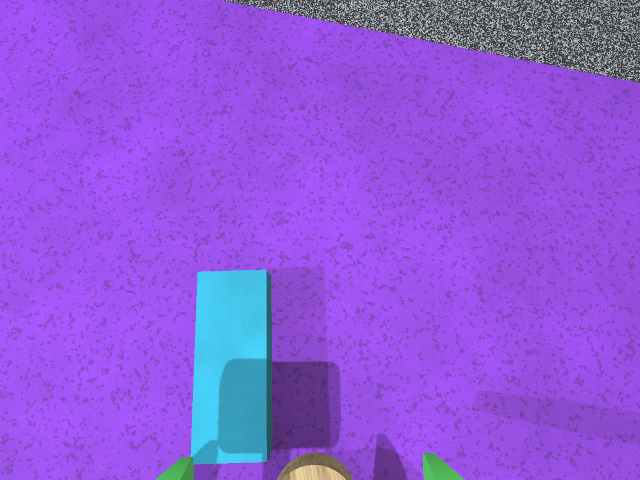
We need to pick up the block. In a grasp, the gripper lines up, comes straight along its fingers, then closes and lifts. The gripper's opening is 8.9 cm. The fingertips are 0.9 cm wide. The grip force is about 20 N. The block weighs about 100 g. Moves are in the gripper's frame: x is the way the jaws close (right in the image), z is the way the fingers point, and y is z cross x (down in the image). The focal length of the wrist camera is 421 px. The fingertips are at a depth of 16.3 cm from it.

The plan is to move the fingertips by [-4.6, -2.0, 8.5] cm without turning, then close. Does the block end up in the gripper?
Yes

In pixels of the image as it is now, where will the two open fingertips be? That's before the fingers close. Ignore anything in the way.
[156, 342] and [309, 339]
